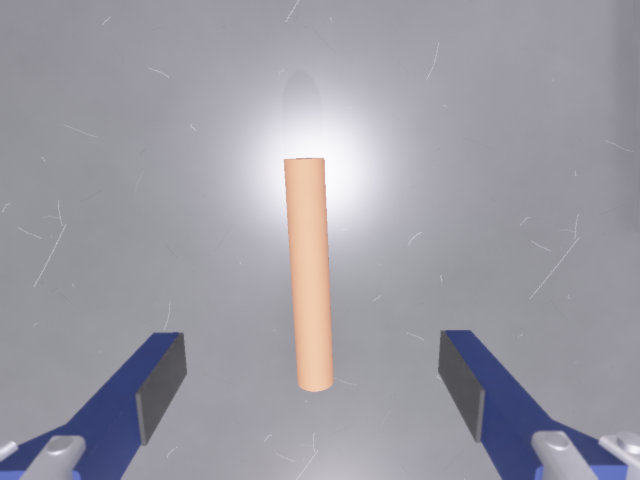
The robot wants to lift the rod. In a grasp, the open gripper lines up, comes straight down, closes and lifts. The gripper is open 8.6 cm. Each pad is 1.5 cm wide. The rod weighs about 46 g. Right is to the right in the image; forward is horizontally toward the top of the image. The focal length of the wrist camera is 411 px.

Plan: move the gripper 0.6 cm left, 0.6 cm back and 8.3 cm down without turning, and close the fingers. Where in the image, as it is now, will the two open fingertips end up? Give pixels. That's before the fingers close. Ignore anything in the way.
(222, 286) and (382, 285)

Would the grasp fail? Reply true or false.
true
